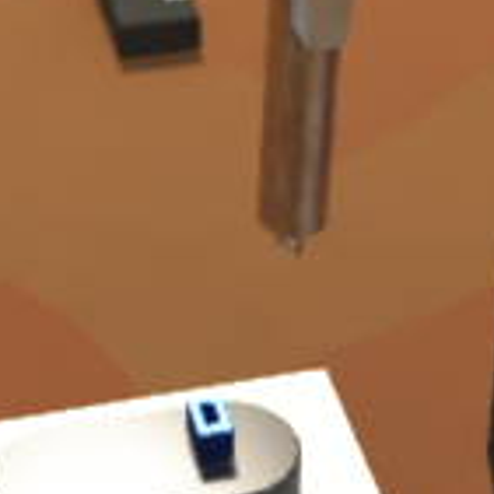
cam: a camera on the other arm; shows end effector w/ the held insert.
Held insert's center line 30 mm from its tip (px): (302, 47)
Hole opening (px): (210, 413)
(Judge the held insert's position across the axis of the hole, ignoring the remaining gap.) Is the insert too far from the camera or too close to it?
Too far from the camera, by 3.4 mm.
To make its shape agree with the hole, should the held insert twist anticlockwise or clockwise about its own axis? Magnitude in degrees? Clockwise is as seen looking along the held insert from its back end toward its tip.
Unclear from this view: probably between 54° clockwise and 16° clockwise. A closer look or another angle would help.
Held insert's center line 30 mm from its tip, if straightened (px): (297, 60)
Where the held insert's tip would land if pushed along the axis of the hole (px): (284, 399)
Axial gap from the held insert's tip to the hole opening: 27.8 mm
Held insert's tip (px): (290, 247)
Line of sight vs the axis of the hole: 47°
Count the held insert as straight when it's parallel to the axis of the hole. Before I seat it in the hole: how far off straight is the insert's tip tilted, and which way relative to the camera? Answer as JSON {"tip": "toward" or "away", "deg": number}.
{"tip": "toward", "deg": 6}
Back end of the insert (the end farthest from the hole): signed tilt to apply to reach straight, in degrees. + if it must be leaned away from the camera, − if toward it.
-6°
